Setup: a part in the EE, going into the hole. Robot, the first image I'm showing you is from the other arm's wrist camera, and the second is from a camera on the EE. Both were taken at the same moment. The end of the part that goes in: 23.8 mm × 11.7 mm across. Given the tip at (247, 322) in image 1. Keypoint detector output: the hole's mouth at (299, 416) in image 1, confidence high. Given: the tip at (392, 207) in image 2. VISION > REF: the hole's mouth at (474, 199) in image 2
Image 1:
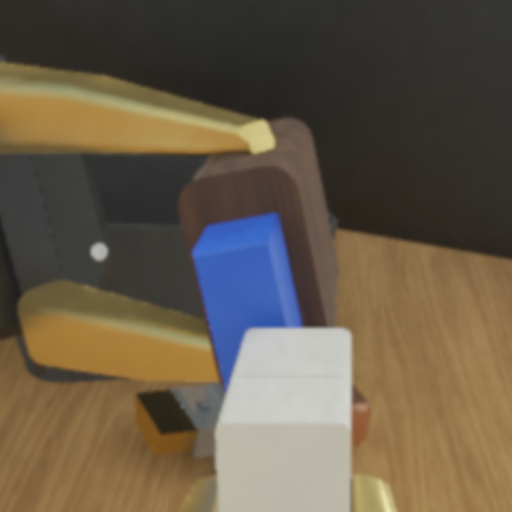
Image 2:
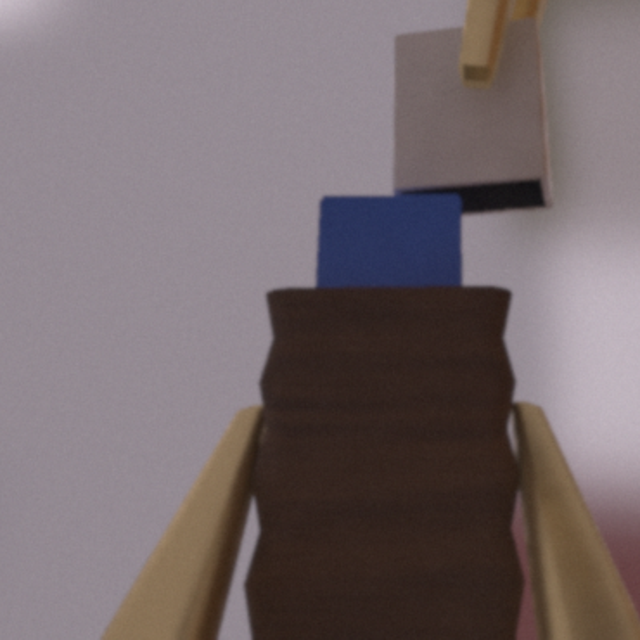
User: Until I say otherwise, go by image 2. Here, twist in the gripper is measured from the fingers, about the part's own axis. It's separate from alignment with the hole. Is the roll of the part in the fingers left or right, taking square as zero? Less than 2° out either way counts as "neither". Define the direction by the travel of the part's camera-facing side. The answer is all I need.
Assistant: neither
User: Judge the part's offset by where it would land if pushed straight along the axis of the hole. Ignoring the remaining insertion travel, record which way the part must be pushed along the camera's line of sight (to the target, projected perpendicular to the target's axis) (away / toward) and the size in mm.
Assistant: Away, 4.9 mm
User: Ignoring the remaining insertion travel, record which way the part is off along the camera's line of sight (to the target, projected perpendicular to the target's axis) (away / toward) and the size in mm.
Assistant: Toward, 4.9 mm
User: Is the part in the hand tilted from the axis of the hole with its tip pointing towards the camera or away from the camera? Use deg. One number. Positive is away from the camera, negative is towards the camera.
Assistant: 0
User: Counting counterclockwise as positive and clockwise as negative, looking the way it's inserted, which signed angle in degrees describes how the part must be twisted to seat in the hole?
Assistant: 11°
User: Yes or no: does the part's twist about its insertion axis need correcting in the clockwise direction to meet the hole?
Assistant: No
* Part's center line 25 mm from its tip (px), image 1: (261, 275)
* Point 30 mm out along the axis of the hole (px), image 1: (308, 346)
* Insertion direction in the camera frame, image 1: [0.00, 0.24, -0.97]
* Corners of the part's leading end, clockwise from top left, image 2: (323, 195), (457, 194), (456, 219), (331, 220)
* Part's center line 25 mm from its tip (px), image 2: (390, 348)
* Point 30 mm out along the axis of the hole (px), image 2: (479, 362)
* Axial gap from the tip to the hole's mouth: 3.6 mm
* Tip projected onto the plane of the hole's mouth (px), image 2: (392, 189)
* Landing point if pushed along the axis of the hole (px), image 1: (244, 330)
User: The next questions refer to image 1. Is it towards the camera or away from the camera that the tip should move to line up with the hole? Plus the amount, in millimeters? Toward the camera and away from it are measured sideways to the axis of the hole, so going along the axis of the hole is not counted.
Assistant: 11.5 mm away
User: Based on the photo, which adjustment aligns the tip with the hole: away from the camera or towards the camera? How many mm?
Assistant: 11.5 mm away
